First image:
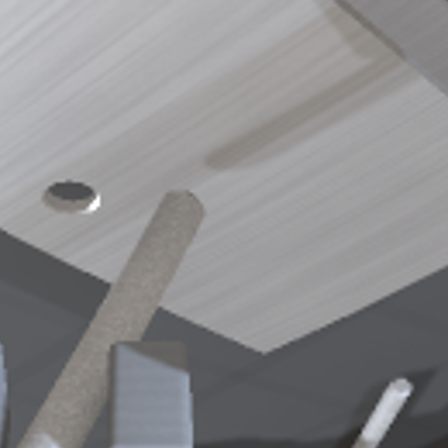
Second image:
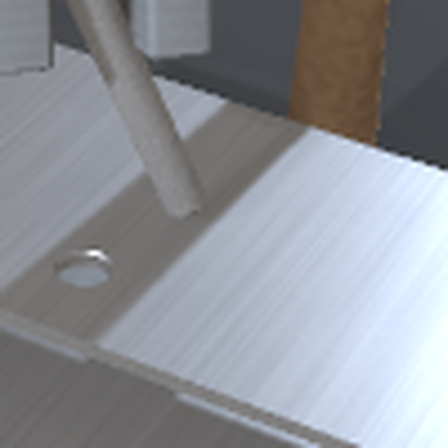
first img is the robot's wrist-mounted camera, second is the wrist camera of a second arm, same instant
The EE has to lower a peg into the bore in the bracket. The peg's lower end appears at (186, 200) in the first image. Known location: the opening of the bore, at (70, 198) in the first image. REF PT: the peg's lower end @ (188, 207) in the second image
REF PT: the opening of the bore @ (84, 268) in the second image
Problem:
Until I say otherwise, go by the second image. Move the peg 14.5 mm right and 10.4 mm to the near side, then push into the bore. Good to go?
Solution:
No. That move goes the wrong way. Swing the peg's back end 24° right and 6° to the far side, pivoting on its tip. Move the peg 14.5 mm left and 10.4 mm to the near side. Then push it straight in.
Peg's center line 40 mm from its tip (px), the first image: (56, 434)
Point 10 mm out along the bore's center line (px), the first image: (67, 254)
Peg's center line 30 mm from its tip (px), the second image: (115, 50)
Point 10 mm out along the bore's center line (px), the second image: (87, 209)
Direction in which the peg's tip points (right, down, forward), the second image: [0.32, 0.82, 0.47]
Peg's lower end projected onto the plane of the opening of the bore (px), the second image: (186, 231)
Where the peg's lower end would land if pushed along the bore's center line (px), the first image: (185, 176)
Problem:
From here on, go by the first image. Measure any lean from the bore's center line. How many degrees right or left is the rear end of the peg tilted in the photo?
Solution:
24° left.
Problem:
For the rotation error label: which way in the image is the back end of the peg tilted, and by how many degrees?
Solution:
Left, 24°
